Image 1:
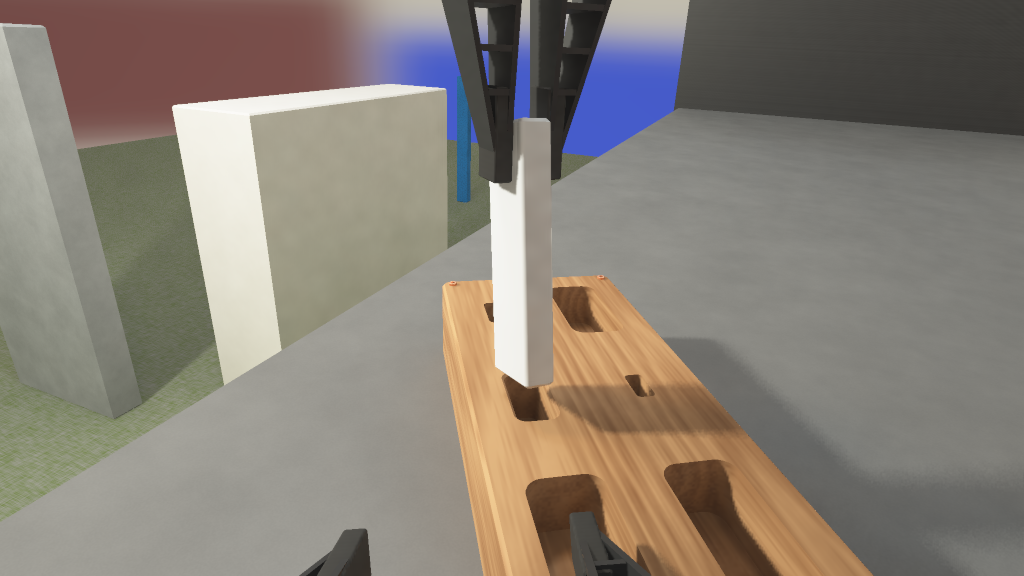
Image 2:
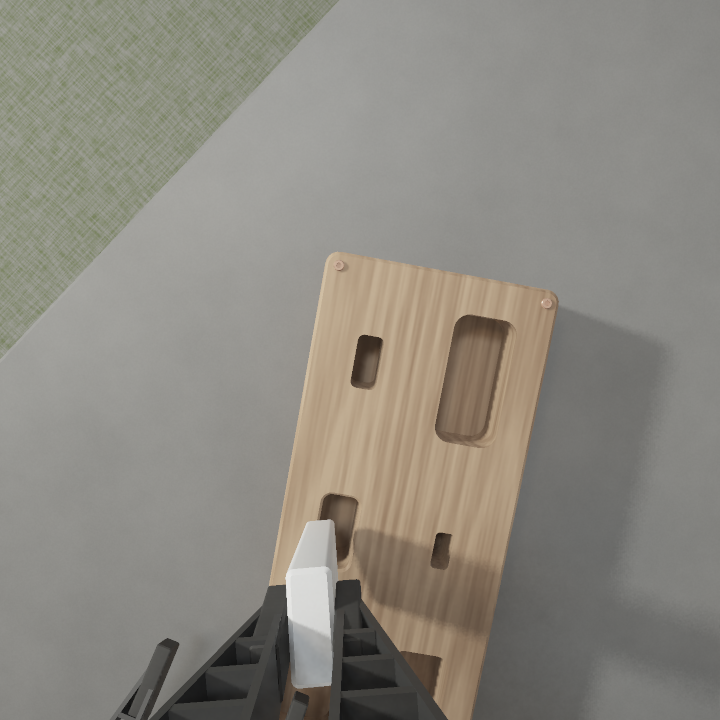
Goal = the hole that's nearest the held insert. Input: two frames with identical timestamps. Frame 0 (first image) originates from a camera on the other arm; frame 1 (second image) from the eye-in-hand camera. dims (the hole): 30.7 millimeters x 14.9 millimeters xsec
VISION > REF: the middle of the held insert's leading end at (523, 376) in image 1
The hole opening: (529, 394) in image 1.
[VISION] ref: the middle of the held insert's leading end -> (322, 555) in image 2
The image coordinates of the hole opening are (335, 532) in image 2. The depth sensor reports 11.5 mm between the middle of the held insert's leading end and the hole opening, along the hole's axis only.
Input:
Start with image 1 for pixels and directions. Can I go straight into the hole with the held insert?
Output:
Not yet. Tilt the held insert's back end 4° right and 13° toward the camera, pivoting on its leading end. Roll it 14° clockwise, as seen from its back end. Shift the held insert 2.7 mm right and 6.2 mm away from the camera. Then slide it straight in.
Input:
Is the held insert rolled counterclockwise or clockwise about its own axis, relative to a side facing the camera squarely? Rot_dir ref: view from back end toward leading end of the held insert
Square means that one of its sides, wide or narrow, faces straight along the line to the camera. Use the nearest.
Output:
counterclockwise
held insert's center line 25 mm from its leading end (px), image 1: (521, 308)
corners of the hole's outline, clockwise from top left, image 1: (502, 374), (539, 371), (559, 416), (518, 420)
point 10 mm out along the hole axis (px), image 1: (530, 371)
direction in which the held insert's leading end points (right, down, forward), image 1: [0.02, 0.98, 0.18]
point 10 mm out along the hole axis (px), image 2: (335, 542)
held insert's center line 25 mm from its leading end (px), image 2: (320, 569)
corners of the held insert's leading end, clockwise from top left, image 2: (308, 524), (331, 522), (335, 587), (312, 589)
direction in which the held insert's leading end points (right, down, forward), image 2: [-0.03, 0.15, 0.99]
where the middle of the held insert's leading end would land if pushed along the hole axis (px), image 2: (323, 543)
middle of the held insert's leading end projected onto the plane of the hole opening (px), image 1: (521, 403)
